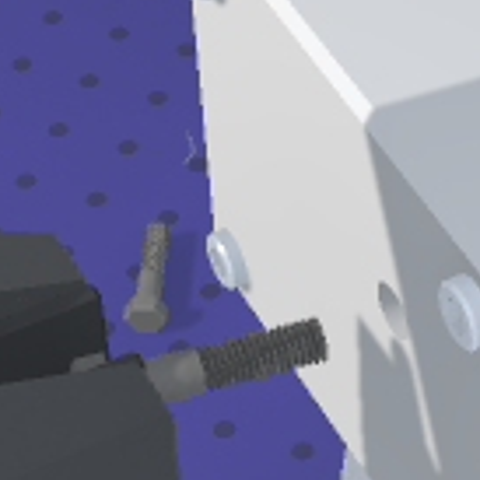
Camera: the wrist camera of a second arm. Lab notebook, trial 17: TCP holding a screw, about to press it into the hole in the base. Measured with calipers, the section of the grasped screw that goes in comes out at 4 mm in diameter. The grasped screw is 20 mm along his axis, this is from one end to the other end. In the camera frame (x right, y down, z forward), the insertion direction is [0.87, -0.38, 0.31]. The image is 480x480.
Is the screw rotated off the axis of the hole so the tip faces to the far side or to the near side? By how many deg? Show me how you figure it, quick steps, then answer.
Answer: Tip at (321, 338)
10 mm back along its center line: (204, 369)
If it were straight, that would be at (212, 384)
The difference has a component of 2.8 px to the far side
At about 2.93 px/mm, that's 2.8 / 2.93 = 1.0 mm
Its back end leans asin(1.0 / 10) = 6° that way, so its tip points to the near side
Answer: Near side, 6°
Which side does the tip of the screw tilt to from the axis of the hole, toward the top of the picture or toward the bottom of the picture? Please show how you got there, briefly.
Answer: Tip at (321, 338)
10 mm back along its center line: (204, 369)
If it were straight, that would be at (212, 384)
The difference has a component of 17.1 px toward the top of the picture
At about 12.32 px/mm, that's 17.1 / 12.32 = 1.4 mm
Its back end leans asin(1.4 / 10) = 8° that way, so its tip points toward the bottom of the picture
Answer: Down
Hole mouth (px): (392, 311)
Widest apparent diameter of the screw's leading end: 48 px
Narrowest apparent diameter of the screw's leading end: 9 px
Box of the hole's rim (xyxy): [377, 281, 408, 340]
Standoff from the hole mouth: 6.3 mm
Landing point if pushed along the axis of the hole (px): (387, 310)
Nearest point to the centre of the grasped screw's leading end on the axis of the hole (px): (325, 339)
